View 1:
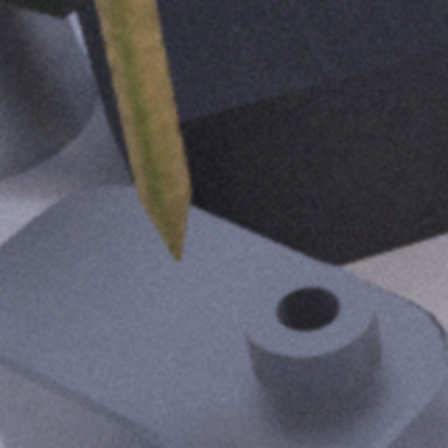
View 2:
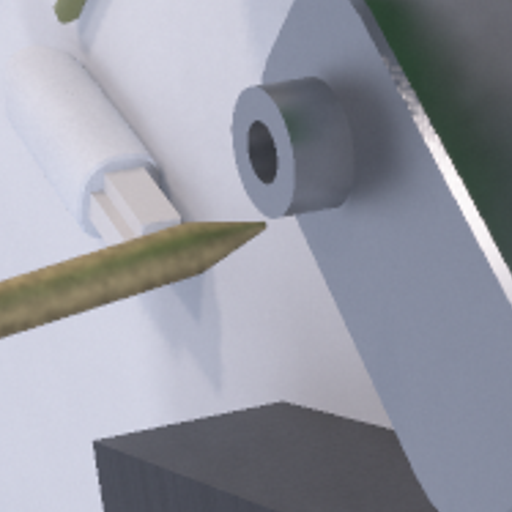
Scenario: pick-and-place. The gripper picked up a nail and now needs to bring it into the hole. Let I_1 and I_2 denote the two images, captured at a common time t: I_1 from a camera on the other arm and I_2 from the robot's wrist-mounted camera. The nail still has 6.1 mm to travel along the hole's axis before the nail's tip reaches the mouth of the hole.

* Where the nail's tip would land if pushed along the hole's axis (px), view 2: (321, 214)
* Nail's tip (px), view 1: (178, 259)
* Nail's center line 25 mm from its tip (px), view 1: (131, 29)
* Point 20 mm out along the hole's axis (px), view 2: (82, 183)

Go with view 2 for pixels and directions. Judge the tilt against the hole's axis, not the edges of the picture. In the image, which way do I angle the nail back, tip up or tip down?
Tip down

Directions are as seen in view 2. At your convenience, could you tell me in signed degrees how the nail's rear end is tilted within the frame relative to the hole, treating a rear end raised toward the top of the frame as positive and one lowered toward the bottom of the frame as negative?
-7°
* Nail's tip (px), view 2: (265, 224)

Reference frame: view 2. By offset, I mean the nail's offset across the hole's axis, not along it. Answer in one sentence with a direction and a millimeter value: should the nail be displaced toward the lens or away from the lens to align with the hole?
It should be displaced 10 mm away from the lens.

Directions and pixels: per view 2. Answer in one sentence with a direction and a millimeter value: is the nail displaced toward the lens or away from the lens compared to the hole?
It is displaced 10 mm toward the lens.
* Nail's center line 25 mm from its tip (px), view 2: (27, 301)
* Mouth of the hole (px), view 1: (308, 309)
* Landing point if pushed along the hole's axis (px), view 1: (190, 302)
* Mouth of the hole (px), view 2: (262, 152)
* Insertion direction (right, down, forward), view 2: [0.96, -0.14, 0.25]
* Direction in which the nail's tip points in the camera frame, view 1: [0.01, 0.75, 0.66]
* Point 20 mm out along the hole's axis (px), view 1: (278, 155)
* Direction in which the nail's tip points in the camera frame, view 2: [0.95, -0.27, 0.18]

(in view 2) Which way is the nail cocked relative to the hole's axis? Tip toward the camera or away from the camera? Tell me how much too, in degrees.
Toward, 5°

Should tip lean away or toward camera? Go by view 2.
away

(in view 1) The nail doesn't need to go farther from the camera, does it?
No, it doesn't.

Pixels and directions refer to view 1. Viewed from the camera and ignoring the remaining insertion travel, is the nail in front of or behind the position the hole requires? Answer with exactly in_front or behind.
behind

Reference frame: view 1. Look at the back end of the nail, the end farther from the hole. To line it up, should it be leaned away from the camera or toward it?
Toward it

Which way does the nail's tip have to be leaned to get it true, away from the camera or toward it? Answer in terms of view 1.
Away

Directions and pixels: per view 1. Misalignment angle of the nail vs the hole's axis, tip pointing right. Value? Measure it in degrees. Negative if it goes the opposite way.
-3
